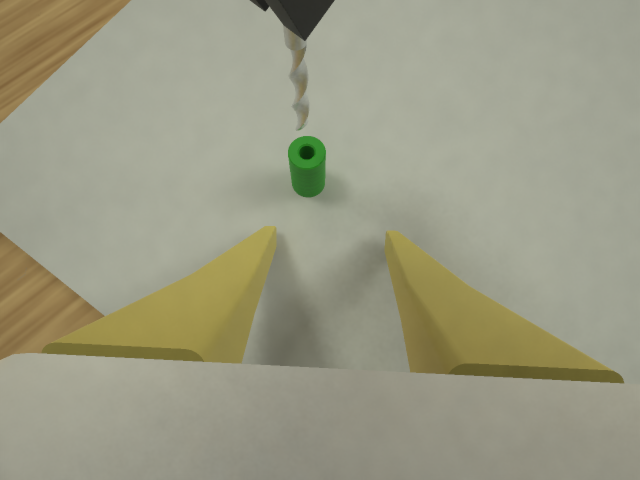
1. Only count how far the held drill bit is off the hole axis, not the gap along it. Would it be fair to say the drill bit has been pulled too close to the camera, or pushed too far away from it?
pulled

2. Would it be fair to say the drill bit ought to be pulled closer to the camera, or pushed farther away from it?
pushed

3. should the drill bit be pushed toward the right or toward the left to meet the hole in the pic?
toward the right

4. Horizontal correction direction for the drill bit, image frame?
right
